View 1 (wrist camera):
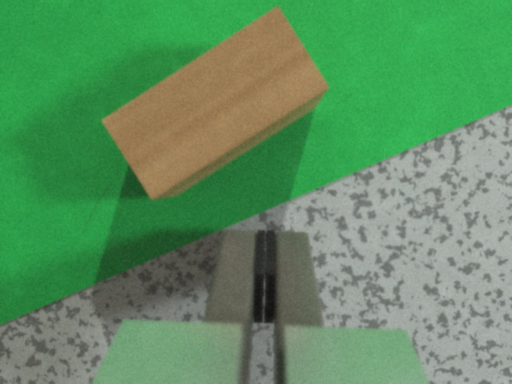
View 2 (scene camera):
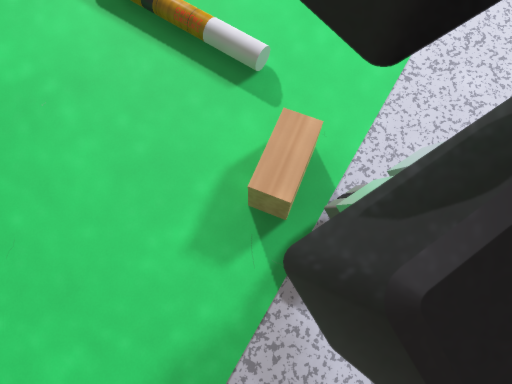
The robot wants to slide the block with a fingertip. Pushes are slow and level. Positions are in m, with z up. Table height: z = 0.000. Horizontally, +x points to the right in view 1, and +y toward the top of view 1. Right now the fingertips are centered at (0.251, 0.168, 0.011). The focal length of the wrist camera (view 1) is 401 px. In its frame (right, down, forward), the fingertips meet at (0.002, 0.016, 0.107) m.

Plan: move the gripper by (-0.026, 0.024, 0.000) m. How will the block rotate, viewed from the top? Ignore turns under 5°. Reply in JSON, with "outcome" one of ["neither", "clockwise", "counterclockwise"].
{"outcome": "clockwise"}
